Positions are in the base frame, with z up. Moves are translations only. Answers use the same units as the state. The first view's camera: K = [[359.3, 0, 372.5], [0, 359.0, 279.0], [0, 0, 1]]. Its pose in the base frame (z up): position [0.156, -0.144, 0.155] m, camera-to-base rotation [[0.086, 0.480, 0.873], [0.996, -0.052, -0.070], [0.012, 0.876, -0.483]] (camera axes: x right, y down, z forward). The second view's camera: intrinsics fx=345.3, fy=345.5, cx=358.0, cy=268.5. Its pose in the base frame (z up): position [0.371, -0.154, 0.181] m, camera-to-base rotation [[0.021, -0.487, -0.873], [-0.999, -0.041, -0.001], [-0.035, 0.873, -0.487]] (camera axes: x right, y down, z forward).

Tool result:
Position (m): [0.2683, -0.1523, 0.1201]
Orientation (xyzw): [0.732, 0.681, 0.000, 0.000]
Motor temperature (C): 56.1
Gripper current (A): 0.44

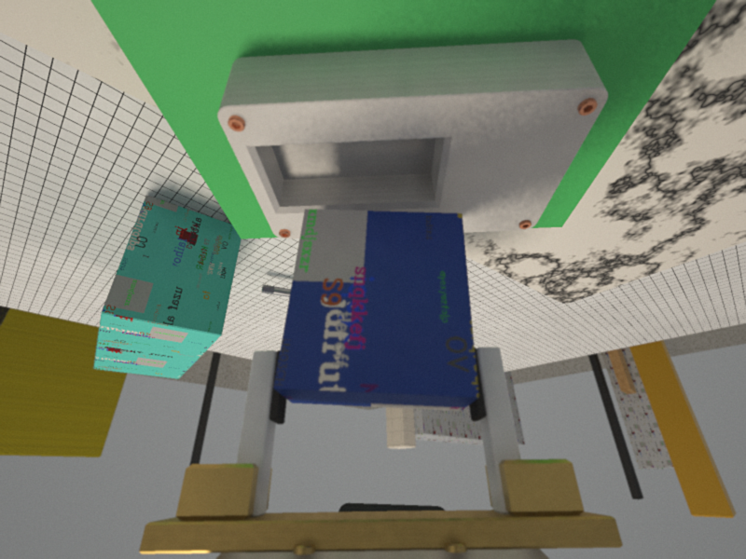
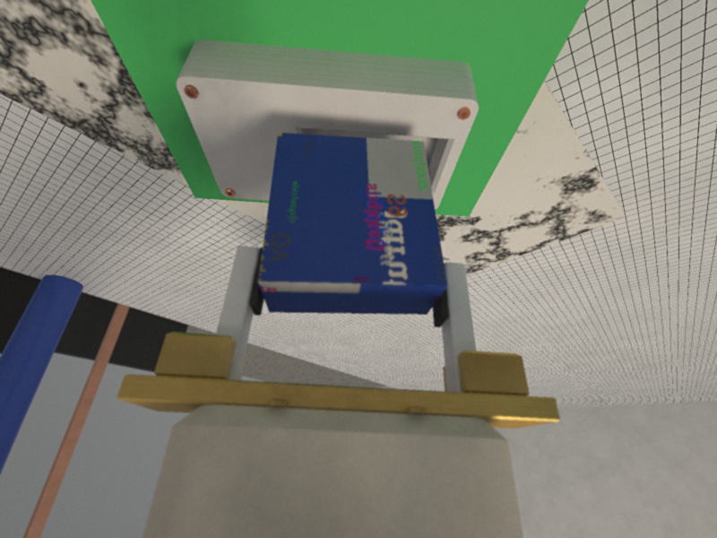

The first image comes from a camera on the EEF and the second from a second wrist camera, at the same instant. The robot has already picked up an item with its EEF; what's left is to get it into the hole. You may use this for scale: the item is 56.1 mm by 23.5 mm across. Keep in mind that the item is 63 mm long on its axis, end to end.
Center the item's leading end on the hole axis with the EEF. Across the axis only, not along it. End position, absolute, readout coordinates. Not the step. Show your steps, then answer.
Now at [0.2683, -0.1523, 0.1201]
Move by [-0.0143, -0.0097, 0.0000]
x: 0.2683 - 0.0143 = 0.2540
y: -0.1523 - 0.0097 = -0.1620
z: 0.1201 + 0.0000 = 0.1201
So: [0.2540, -0.1620, 0.1201]
